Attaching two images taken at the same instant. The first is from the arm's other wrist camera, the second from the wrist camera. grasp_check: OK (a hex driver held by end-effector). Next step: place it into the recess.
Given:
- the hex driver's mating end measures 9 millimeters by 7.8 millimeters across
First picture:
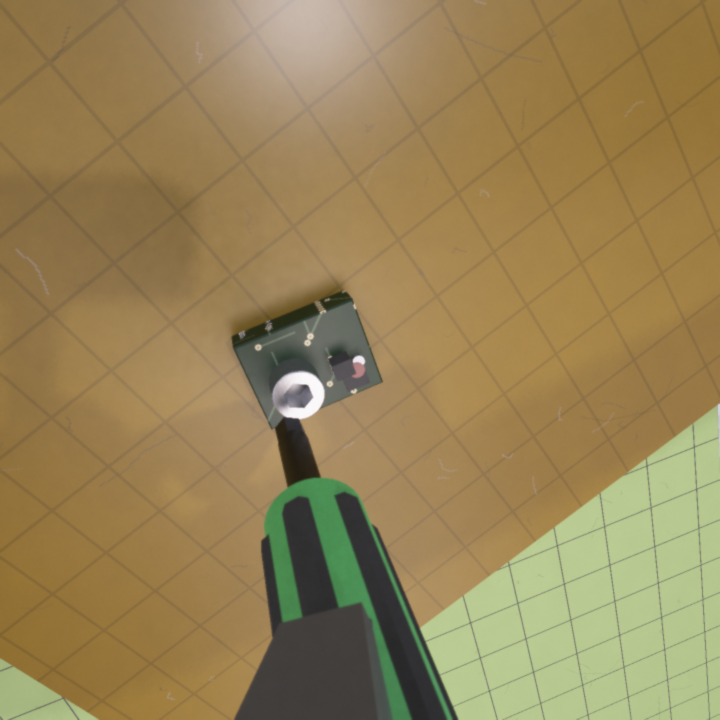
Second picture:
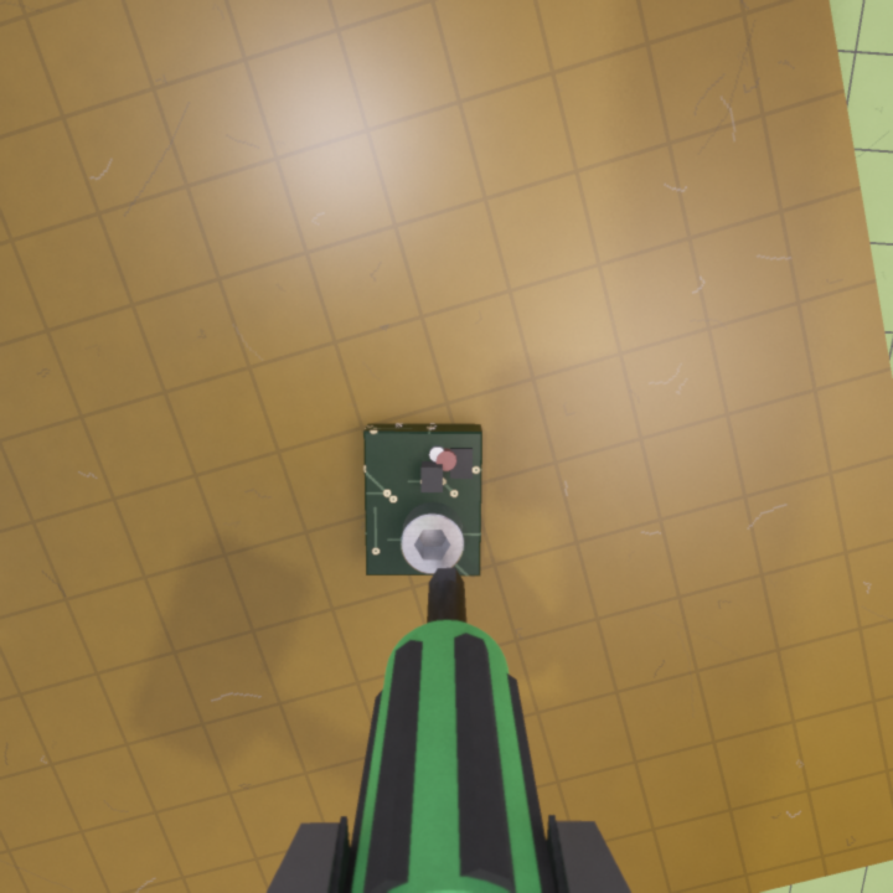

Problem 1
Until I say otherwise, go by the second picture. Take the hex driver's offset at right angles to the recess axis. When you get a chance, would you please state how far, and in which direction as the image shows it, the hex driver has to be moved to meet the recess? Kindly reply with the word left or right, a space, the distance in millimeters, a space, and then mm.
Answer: left 3.9 mm
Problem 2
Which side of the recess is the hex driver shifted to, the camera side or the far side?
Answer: The far side, 6.1 mm.
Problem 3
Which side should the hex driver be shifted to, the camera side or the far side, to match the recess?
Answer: The camera side, 6.1 mm.
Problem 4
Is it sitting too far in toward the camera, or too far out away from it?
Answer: Too far out away from it
